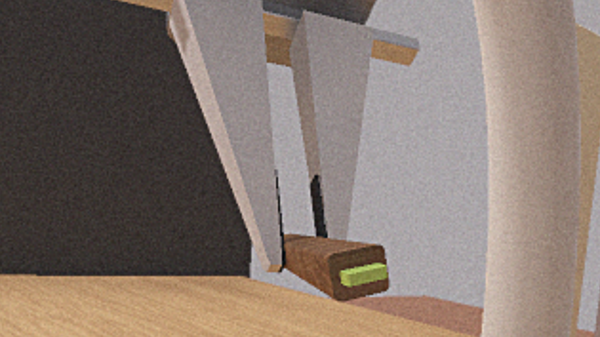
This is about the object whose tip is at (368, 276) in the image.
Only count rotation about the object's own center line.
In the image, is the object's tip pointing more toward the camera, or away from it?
Toward

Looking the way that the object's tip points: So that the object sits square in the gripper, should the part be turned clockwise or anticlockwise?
Anticlockwise
